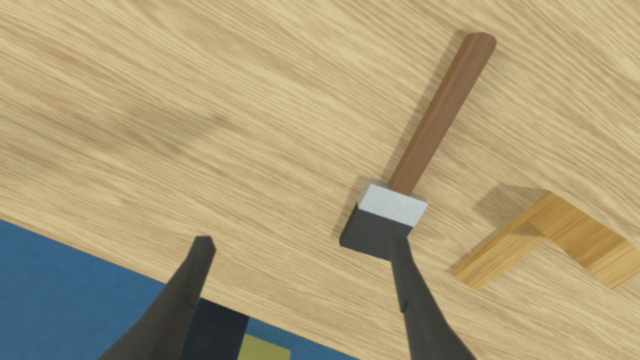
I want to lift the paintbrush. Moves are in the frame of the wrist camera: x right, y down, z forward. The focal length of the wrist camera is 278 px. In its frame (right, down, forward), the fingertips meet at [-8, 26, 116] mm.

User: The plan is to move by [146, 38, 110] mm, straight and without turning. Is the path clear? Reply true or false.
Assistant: true
